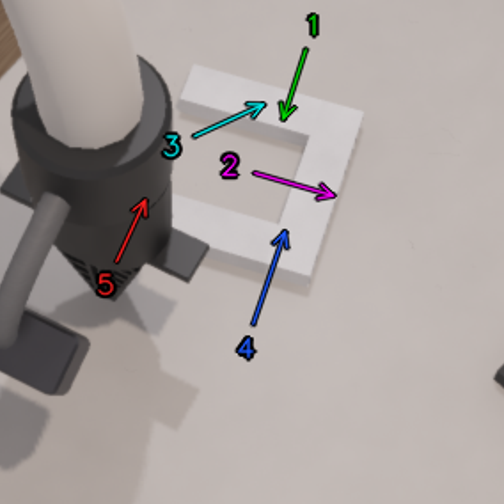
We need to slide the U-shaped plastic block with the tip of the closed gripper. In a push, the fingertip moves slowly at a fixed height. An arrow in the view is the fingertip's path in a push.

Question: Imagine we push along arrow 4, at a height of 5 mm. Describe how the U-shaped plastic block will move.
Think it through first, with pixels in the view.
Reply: The push goes from (253, 324) to (284, 232).
In the view, it goes mostly up.
The center of mass is at (264, 177).
The push's line passes right of the center of mass.
Pushing up, right of the center of mass, turns it counterclockwise.
Answer: It slides, and turns counterclockwise by about 5° (seen from above).
